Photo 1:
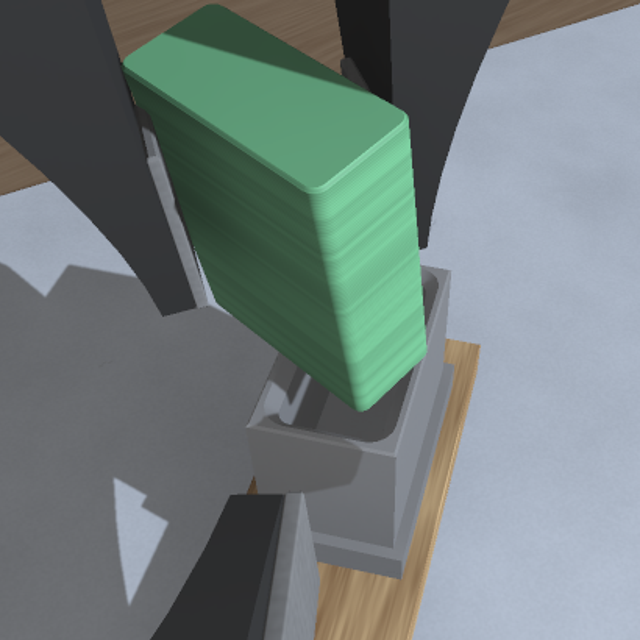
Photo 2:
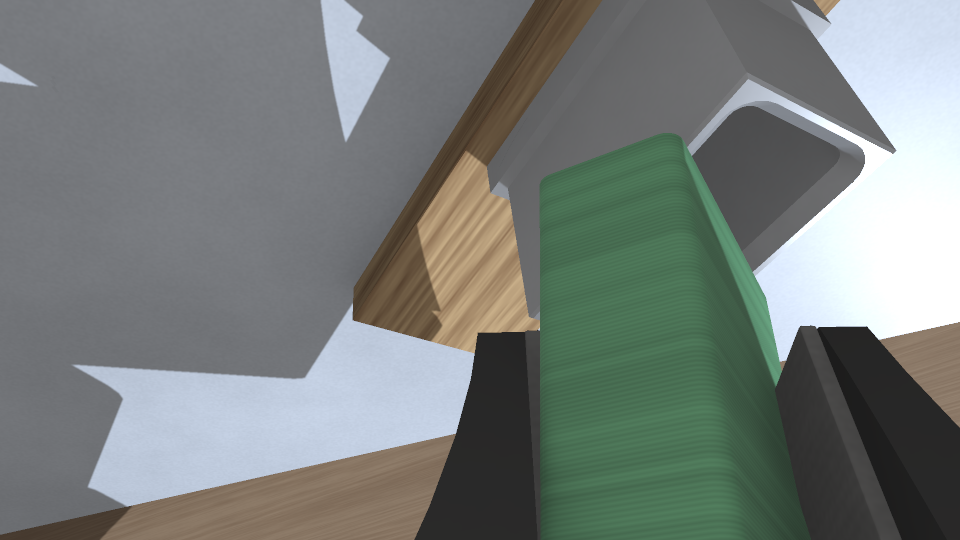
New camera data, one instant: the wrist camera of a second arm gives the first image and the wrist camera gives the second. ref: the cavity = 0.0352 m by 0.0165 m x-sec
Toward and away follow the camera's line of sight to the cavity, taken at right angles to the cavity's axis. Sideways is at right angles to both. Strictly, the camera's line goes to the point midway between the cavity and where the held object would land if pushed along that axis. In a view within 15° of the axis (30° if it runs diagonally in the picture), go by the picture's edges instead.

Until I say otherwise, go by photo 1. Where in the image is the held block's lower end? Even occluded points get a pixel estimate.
(318, 324)

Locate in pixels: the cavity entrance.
(356, 340)

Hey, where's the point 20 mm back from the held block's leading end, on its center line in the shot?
(297, 239)

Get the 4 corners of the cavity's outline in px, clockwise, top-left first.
(337, 261), (429, 277), (379, 434), (273, 413)

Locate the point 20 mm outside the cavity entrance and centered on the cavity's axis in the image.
(354, 244)

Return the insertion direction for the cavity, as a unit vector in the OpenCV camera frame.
[-0.04, 0.62, 0.78]

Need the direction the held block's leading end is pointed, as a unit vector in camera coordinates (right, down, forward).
[0.05, 0.51, 0.86]

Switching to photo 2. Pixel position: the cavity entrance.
(698, 243)

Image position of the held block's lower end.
(661, 245)

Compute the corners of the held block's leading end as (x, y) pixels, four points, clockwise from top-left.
(538, 178), (673, 128), (765, 301), (653, 330)

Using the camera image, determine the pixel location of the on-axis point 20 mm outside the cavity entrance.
(750, 377)

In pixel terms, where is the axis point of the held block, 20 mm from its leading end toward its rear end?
(680, 398)

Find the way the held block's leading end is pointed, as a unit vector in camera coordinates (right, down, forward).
[0.04, -0.80, 0.60]

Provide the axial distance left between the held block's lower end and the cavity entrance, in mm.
3 mm

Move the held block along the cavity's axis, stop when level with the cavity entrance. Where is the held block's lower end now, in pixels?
(656, 230)

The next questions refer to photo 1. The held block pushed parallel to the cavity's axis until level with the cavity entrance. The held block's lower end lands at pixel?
(319, 335)

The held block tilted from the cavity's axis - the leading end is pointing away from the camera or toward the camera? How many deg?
away, 8 degrees

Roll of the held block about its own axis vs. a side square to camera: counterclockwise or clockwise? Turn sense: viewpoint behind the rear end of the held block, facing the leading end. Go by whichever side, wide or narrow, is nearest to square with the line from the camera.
counterclockwise

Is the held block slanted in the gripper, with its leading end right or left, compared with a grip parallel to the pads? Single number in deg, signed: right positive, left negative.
3

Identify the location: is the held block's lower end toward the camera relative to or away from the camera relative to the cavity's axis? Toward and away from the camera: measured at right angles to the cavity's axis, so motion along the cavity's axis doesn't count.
away

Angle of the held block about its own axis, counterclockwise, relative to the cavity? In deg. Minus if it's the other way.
60

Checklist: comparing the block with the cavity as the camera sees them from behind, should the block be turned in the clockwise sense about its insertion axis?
Yes

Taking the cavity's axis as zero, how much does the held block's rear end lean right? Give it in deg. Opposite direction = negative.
-6

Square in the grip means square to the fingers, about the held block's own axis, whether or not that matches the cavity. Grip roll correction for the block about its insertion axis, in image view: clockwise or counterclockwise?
clockwise

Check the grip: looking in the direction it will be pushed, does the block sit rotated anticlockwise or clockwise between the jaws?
It sits rotated anticlockwise between the jaws.
